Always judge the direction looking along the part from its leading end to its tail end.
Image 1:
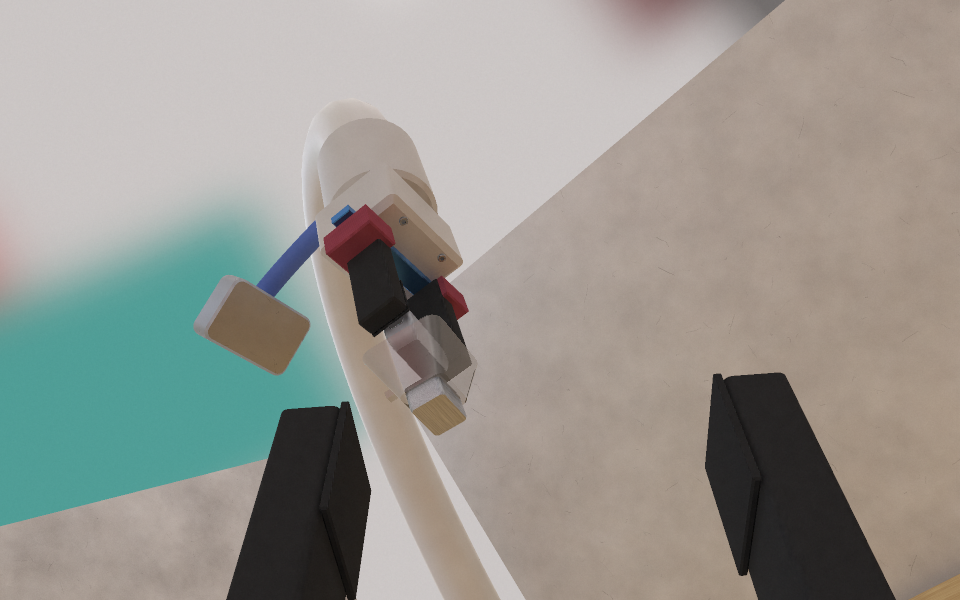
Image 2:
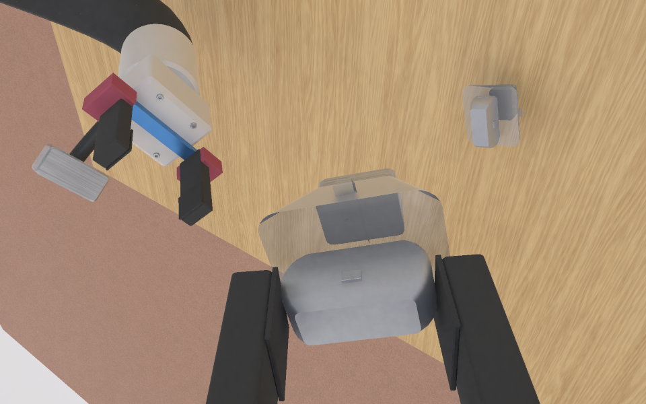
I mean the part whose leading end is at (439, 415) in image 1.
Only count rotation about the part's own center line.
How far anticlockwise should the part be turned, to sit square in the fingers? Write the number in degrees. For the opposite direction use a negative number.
8
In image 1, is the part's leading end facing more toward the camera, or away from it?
toward
